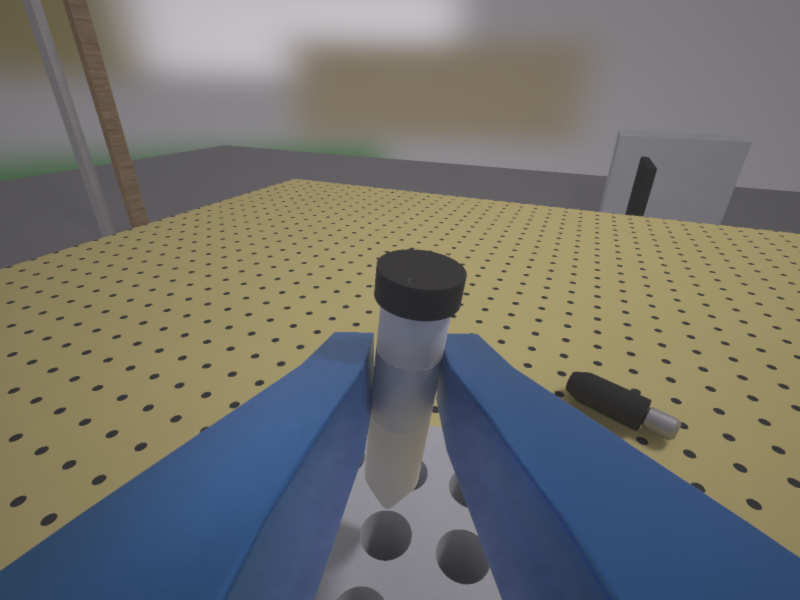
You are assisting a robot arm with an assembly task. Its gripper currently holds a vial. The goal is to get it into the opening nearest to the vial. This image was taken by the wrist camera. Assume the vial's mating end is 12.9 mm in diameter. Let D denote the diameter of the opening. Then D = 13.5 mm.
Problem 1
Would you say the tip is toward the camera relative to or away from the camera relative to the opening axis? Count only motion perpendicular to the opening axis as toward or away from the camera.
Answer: away
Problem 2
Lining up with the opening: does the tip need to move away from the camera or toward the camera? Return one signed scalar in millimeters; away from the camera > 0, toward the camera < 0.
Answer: -1.5
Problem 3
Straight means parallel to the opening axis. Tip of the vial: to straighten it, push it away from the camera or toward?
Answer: Toward
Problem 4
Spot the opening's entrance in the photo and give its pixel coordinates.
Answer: (385,534)
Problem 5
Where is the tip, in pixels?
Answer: (387,502)
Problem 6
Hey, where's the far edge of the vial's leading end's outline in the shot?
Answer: (387,497)
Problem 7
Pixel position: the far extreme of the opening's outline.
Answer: (385,510)
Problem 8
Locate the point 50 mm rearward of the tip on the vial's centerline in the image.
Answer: (410,342)
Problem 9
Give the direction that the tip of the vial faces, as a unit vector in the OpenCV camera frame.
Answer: [-0.10, 0.86, 0.50]
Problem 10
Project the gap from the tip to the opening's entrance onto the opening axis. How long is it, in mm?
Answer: 10.2 mm
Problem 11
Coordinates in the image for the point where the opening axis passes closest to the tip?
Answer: (385,508)
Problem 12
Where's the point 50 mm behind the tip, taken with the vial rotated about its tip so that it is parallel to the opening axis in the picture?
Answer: (386,334)
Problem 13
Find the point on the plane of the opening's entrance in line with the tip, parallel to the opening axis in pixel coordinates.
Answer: (387,528)
